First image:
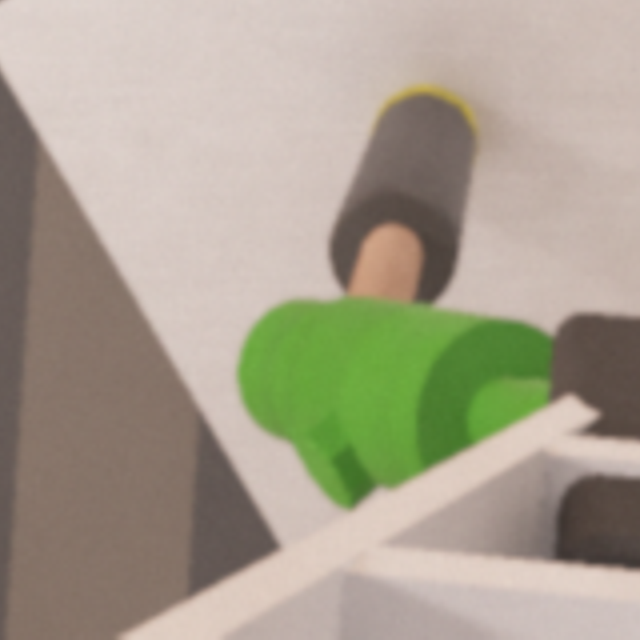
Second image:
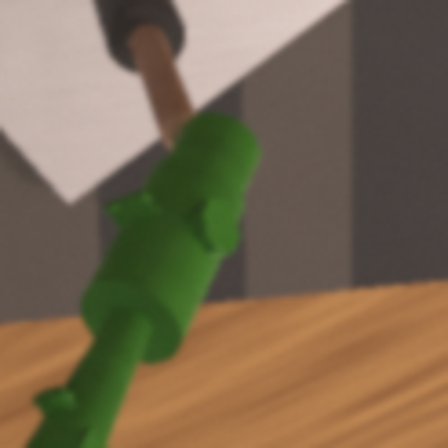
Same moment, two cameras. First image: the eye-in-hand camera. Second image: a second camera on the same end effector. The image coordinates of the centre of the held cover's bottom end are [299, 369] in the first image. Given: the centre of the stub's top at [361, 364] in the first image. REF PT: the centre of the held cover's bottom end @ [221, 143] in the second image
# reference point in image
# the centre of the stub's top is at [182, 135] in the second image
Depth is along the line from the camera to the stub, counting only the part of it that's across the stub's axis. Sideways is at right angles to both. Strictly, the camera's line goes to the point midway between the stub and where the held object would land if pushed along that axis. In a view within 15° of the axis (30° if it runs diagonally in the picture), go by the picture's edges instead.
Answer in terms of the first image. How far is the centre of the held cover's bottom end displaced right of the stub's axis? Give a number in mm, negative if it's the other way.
-4.3
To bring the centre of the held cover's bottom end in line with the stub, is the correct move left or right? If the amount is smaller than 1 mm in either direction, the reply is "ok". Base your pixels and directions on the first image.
right
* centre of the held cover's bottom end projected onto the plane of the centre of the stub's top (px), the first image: [303, 357]
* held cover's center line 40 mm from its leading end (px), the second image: [99, 383]
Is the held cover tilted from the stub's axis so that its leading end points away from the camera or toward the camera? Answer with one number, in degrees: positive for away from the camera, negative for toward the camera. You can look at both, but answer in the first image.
+21
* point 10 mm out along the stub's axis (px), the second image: [196, 172]
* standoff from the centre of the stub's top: 2.7 mm
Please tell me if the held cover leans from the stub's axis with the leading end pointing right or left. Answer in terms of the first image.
left
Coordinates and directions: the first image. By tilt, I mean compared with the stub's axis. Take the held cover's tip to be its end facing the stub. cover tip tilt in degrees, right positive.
-24
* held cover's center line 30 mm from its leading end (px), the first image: [492, 417]
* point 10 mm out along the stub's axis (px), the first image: [349, 410]
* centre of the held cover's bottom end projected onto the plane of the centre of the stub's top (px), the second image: [217, 134]
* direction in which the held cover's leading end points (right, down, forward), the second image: [0.39, -0.47, 0.79]
